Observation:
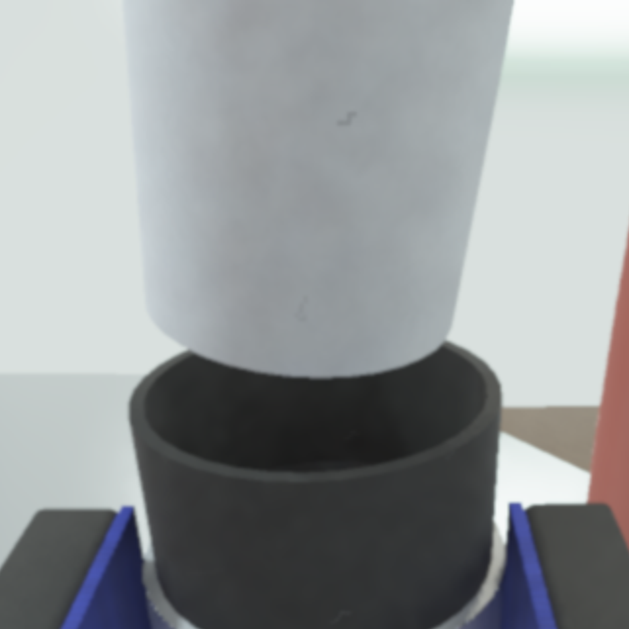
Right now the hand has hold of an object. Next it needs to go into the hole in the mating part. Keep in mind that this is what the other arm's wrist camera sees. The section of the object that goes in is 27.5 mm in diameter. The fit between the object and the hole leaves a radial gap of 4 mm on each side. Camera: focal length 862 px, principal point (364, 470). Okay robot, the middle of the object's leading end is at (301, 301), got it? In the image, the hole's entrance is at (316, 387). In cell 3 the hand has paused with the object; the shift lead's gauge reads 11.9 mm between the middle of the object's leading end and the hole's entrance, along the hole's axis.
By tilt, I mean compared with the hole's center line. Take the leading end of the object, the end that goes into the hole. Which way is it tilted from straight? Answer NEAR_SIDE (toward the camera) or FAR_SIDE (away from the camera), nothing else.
FAR_SIDE
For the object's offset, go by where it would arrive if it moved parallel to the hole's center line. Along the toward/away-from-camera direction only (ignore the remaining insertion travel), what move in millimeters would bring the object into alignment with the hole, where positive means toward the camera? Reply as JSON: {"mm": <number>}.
{"mm": -7}
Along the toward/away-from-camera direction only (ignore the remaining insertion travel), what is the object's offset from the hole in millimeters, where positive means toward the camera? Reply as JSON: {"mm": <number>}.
{"mm": 7}
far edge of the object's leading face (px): (300, 244)
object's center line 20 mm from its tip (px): (316, 61)
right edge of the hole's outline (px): (484, 378)
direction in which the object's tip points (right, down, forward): [-0.10, 0.81, 0.58]
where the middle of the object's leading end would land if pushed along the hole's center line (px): (308, 418)
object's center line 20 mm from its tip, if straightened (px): (286, 56)
